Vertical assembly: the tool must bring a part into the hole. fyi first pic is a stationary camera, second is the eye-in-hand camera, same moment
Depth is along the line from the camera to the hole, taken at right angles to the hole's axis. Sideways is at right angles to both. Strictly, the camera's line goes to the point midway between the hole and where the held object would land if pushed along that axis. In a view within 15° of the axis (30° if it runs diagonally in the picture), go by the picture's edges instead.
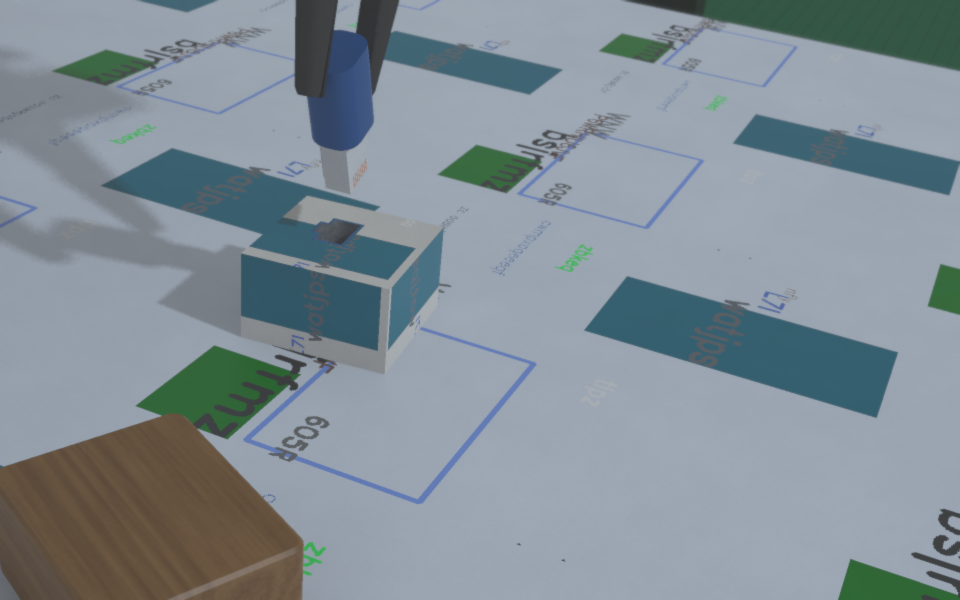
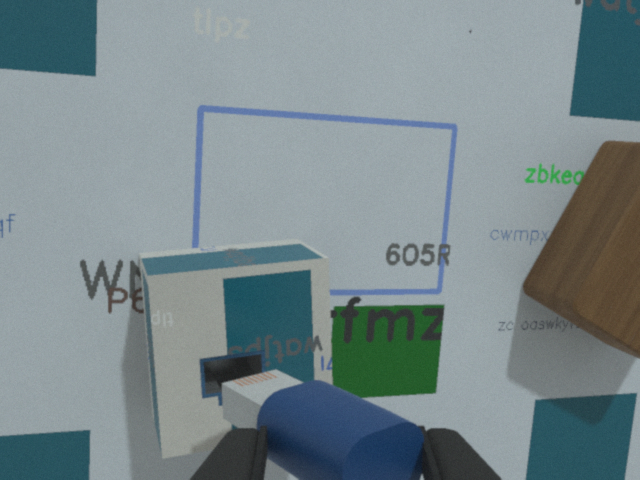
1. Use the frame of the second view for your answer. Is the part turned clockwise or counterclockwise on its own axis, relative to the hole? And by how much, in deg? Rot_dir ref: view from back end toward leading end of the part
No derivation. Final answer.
2 degrees clockwise
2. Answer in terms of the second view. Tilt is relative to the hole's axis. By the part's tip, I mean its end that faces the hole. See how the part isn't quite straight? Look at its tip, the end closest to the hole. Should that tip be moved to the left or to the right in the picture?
Right
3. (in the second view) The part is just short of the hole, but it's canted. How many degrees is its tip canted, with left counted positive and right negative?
+18°
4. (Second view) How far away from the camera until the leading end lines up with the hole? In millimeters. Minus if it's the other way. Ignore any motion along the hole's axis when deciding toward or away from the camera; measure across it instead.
1.8
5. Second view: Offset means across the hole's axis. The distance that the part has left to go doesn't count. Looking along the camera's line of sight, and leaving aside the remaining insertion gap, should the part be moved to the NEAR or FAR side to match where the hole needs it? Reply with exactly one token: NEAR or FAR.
FAR
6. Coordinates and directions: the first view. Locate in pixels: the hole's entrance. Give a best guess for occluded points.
(338, 232)
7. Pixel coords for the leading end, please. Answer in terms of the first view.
(348, 176)
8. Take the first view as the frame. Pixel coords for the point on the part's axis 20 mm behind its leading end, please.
(341, 112)
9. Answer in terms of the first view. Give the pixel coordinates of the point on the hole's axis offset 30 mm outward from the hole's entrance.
(342, 120)
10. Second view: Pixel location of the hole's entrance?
(233, 374)
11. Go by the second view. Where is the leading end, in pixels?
(249, 392)
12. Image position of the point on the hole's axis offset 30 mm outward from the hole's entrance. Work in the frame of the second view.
(268, 436)
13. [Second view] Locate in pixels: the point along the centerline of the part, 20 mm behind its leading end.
(313, 428)
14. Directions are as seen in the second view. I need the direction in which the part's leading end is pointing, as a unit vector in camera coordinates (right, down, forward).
[-0.60, -0.12, 0.79]
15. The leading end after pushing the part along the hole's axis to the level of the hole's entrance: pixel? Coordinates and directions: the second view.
(233, 364)
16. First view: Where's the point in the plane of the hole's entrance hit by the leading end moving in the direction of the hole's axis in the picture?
(345, 233)
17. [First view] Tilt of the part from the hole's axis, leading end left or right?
right
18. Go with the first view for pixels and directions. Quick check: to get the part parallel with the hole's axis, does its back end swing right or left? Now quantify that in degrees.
6 degrees right
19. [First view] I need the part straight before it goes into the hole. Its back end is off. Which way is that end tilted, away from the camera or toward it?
Toward the camera.
